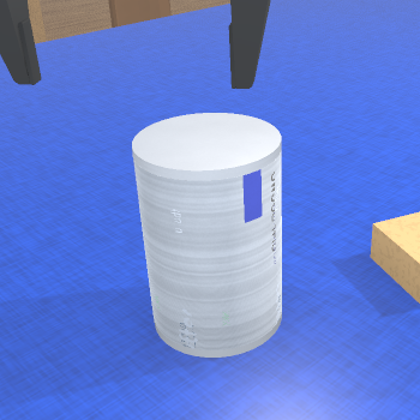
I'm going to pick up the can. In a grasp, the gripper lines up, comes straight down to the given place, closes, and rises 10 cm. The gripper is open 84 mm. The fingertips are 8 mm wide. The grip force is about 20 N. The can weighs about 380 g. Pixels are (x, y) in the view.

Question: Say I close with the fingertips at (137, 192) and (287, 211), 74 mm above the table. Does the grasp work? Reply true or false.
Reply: true
